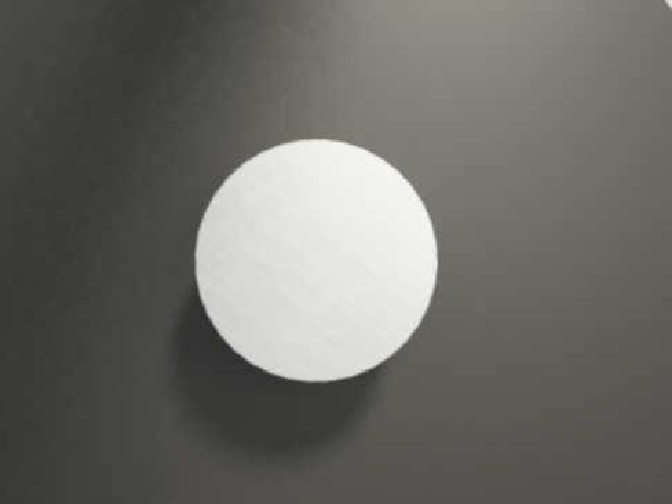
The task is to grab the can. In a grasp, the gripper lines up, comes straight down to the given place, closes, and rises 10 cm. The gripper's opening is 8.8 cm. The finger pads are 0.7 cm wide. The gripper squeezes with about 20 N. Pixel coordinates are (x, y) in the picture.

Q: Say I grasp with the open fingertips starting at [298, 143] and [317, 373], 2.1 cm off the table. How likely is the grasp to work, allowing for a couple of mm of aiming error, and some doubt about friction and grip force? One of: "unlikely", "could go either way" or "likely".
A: could go either way
